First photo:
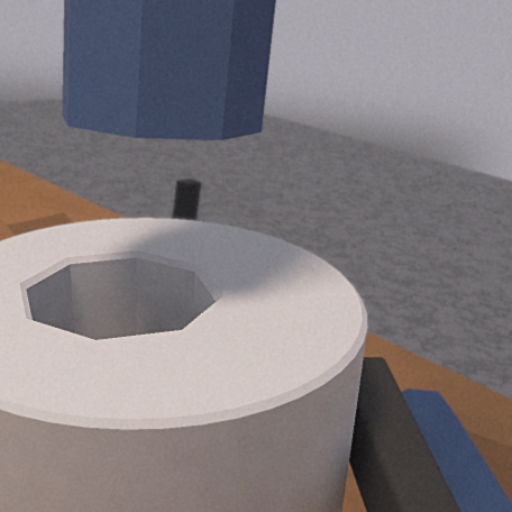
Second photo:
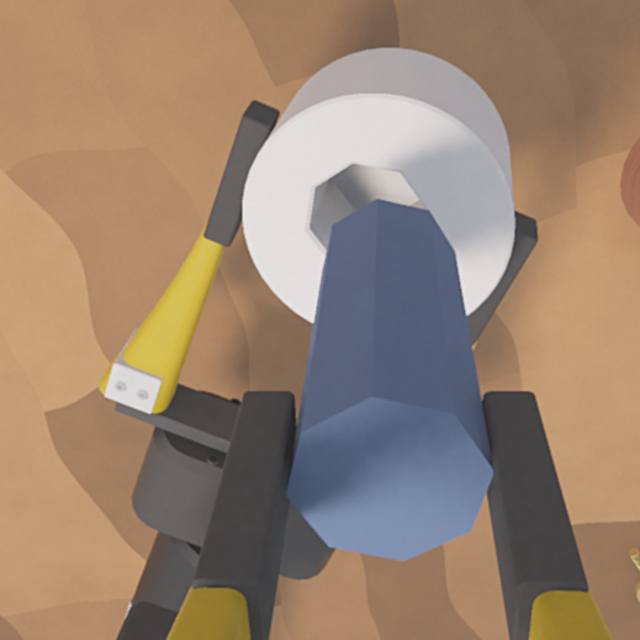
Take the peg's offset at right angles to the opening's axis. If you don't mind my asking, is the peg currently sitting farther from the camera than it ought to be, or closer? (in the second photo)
closer
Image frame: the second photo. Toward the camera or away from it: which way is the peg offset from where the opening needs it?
Toward
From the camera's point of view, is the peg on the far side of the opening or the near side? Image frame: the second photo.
The near side
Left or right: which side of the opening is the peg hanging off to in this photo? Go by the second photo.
right
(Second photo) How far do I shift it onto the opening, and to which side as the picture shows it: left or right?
8 mm to the left
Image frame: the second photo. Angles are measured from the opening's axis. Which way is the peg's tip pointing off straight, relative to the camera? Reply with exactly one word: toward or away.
away
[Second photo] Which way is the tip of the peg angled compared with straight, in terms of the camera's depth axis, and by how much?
Away from the camera, 5°
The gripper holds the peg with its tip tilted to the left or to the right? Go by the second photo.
The tip is tilted to the left.
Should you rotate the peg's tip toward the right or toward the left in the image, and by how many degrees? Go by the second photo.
Toward the right, 5°
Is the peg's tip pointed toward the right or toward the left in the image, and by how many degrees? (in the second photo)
Toward the left, 5°
